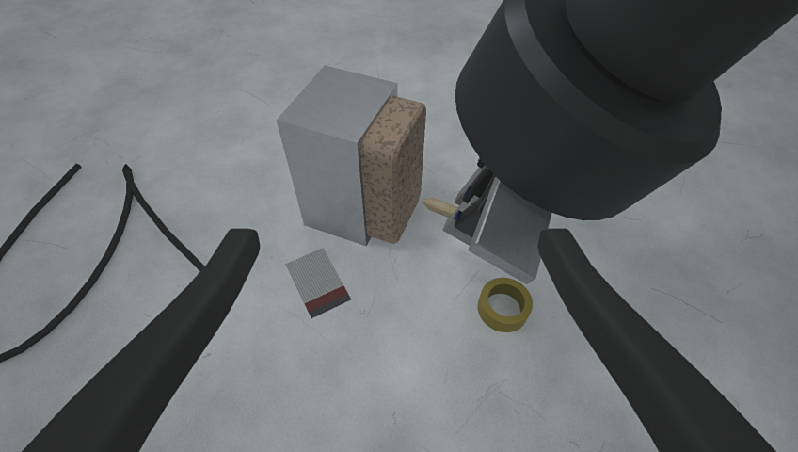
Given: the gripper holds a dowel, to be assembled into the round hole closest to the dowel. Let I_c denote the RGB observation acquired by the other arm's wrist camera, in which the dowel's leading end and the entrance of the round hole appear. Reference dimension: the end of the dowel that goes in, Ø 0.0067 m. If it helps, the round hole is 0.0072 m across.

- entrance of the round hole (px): (401, 185)
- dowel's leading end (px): (423, 200)
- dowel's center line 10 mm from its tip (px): (441, 207)
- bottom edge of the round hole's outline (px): (399, 191)
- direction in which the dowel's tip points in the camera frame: [-0.92, -0.38, 0.11]
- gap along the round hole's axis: 13.8 mm
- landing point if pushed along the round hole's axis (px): (398, 192)
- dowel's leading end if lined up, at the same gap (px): (426, 192)
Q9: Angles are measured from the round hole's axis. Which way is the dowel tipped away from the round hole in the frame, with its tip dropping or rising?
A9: rising
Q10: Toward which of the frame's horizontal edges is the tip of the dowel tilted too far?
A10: Toward the top edge
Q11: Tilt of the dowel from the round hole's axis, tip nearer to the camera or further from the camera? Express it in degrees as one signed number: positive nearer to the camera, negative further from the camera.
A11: 6
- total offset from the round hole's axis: 4.7 mm
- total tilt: 8 degrees
